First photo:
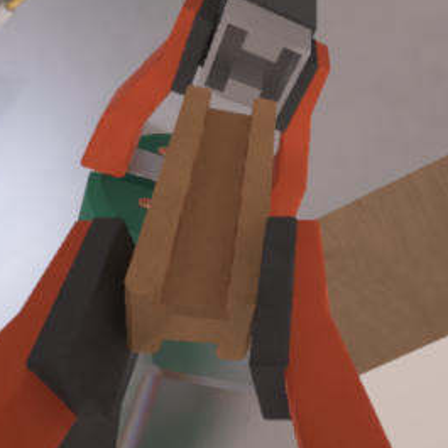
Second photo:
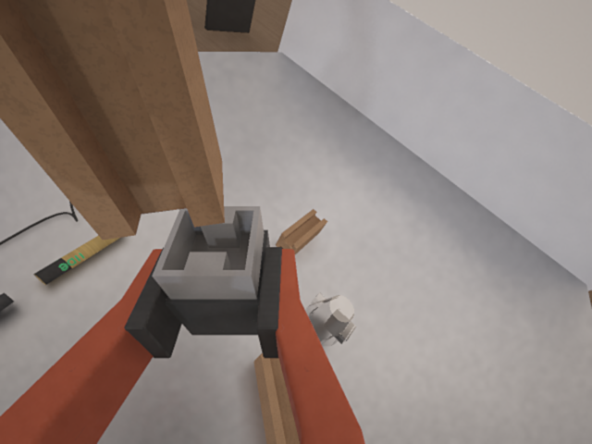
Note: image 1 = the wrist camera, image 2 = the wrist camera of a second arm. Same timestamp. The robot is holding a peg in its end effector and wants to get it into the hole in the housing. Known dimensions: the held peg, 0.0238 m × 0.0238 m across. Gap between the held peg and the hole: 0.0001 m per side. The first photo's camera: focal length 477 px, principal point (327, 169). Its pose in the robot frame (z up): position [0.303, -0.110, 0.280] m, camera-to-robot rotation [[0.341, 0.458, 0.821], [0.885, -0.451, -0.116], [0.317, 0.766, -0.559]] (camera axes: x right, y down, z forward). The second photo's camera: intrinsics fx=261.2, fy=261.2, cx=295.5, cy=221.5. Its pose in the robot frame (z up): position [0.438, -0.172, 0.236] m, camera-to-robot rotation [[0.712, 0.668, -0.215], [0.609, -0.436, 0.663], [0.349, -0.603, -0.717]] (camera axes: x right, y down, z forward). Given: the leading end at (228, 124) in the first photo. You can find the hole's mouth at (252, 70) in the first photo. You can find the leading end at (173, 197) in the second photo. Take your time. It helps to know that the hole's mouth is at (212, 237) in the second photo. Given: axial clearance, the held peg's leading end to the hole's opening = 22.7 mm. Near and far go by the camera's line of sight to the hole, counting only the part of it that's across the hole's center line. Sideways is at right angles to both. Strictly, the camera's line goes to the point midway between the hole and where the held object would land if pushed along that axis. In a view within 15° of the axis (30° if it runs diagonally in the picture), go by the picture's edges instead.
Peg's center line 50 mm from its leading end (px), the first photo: (202, 268)
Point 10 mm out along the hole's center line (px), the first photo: (248, 88)
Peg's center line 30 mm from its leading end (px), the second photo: (109, 52)
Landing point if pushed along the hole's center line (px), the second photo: (199, 252)
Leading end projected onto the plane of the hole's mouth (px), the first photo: (238, 81)

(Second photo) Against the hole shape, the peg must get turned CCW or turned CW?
CW

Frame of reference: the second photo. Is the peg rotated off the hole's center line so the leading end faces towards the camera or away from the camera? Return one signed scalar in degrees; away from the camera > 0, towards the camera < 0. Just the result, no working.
-0.5

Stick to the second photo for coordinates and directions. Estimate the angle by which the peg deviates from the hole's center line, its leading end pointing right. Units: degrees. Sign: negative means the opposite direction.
-1.3

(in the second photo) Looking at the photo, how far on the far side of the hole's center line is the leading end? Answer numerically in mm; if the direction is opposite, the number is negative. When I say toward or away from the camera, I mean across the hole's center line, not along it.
-4

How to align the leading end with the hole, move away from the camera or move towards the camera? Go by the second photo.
Away

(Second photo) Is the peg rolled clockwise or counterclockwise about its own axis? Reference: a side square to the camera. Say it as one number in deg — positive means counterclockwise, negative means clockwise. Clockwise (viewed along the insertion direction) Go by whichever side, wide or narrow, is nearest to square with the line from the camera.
-19.4

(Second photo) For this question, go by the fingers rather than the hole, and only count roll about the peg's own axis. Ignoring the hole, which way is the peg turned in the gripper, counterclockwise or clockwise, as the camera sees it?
It's turned clockwise in the gripper.

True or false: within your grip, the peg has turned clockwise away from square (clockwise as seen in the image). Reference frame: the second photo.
True
